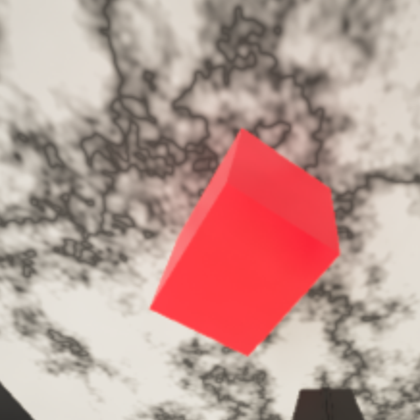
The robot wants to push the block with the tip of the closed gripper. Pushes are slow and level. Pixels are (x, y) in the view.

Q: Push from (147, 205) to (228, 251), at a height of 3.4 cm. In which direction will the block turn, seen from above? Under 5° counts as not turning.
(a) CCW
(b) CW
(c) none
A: c

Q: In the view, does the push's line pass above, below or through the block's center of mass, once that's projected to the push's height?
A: Through it

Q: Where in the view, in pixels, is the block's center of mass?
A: (245, 245)

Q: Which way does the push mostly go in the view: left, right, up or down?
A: right
